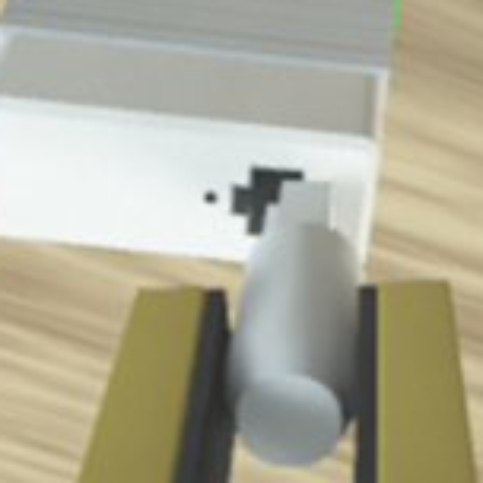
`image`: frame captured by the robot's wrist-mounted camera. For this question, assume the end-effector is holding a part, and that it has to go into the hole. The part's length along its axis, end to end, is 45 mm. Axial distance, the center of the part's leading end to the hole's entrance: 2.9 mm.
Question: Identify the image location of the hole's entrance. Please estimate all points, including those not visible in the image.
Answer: [273, 203]

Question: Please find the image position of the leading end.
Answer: [310, 219]

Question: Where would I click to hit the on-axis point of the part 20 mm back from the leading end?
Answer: [302, 297]

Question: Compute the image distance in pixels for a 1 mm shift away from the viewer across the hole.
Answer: 5.8

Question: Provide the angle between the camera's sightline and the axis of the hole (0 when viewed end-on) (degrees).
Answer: 39

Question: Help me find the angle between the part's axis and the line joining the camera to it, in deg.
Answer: 28

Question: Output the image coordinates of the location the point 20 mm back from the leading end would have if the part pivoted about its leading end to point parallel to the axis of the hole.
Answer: [298, 323]

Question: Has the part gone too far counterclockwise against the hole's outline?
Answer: Yes

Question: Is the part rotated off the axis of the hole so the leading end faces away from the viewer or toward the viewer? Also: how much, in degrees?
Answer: 11° away

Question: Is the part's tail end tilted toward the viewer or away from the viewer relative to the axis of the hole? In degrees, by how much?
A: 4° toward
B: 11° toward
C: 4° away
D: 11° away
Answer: B

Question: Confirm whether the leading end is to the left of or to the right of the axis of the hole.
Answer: Right
